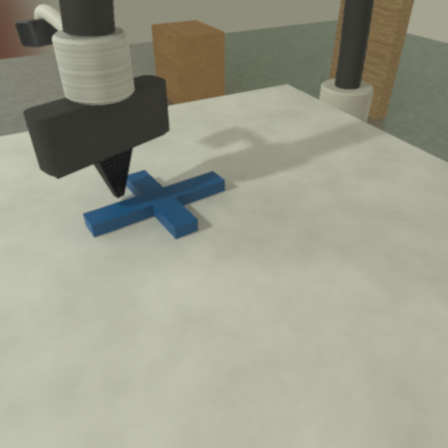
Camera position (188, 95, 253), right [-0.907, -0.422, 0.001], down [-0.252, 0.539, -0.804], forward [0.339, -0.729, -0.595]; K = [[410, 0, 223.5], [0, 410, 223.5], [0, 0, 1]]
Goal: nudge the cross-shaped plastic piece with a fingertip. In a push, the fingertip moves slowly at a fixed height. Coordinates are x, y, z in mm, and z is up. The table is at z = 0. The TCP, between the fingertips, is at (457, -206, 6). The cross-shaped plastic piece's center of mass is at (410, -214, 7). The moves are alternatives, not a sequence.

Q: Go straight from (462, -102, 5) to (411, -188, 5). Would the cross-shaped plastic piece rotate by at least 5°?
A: Yes

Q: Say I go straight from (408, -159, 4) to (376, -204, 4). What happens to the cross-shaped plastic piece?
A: It slides, and turns counterclockwise by about 20° (seen from above).

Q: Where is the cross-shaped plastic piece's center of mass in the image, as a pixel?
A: (158, 201)

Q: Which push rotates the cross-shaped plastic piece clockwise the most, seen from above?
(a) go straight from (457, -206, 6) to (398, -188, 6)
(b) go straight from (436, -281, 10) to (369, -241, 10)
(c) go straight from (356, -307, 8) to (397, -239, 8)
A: (b)

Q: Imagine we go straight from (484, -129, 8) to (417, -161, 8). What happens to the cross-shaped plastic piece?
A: It slides, and turns counterclockwise by about 15° (seen from above).

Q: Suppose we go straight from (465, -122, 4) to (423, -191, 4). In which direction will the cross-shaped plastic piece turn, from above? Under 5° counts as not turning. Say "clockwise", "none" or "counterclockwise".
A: none
